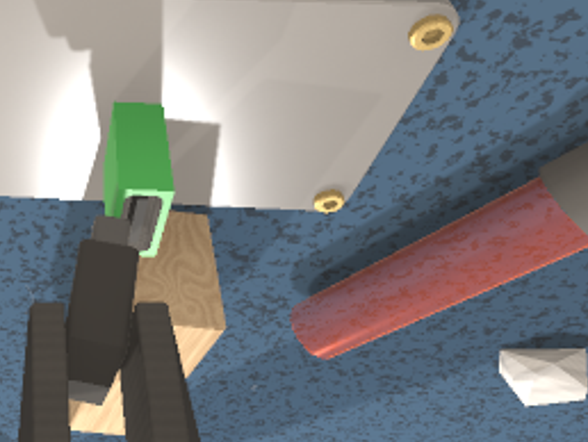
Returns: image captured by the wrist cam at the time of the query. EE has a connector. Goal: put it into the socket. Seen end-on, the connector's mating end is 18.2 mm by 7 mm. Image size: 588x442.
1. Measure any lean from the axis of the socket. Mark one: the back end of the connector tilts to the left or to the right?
left
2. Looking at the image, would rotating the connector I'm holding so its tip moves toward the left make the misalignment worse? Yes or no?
No
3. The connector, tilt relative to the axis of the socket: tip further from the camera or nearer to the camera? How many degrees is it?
Nearer, 10°
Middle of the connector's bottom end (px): (109, 236)
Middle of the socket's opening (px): (138, 224)
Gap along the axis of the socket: 3.1 mm
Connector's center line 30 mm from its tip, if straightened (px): (114, 379)
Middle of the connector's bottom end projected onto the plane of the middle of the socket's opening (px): (108, 223)
